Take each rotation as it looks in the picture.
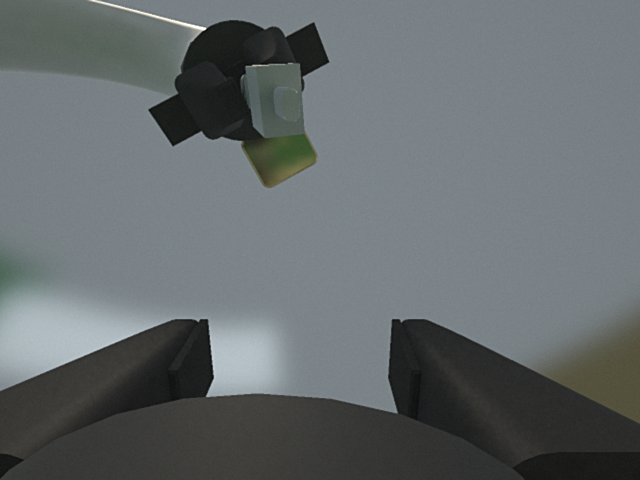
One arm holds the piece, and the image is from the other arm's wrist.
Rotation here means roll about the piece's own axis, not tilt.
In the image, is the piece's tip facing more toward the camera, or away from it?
Toward

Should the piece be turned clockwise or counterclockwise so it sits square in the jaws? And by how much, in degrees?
Counterclockwise, 22°
